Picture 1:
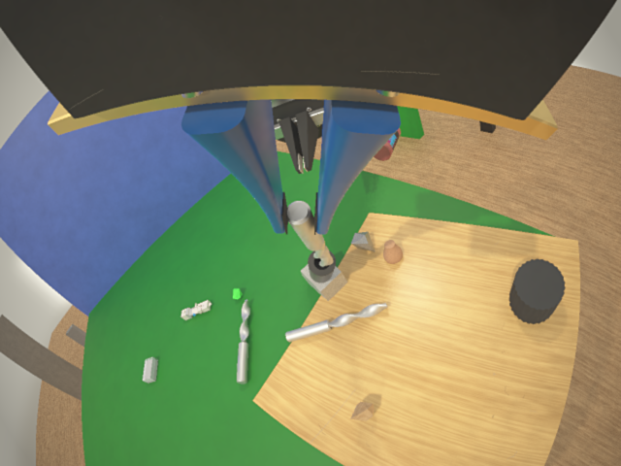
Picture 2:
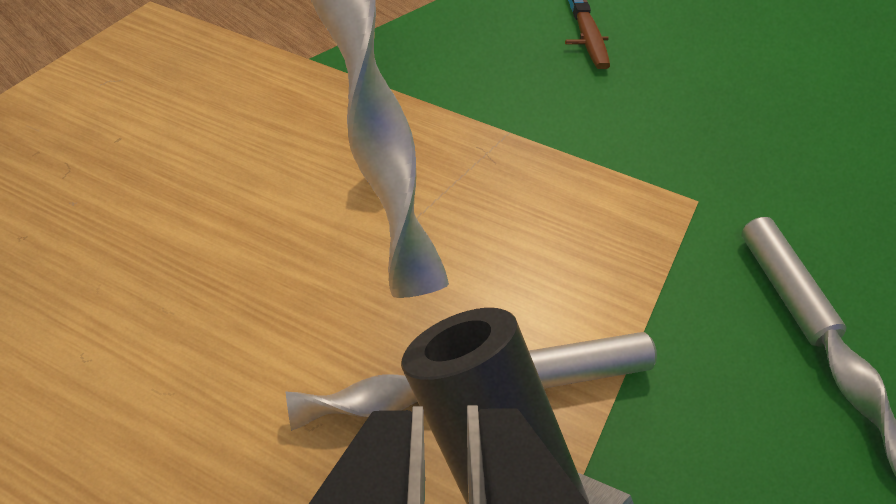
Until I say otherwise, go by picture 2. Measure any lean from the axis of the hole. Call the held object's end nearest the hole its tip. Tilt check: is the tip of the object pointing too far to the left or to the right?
left
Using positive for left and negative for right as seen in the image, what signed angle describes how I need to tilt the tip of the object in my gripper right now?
-9°
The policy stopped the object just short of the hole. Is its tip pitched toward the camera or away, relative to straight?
Its tip is pitched away from the camera.
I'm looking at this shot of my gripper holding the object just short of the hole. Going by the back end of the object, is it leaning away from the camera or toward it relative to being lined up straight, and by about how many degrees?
Toward the camera, 3°
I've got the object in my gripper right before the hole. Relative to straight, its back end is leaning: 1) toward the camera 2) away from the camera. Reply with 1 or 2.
1
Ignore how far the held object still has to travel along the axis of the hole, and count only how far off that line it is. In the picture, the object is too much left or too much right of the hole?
Too much left
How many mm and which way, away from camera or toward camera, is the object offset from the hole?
4 mm away from the camera.
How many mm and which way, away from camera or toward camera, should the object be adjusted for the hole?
4 mm toward the camera.
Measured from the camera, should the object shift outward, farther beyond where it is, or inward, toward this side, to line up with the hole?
Inward
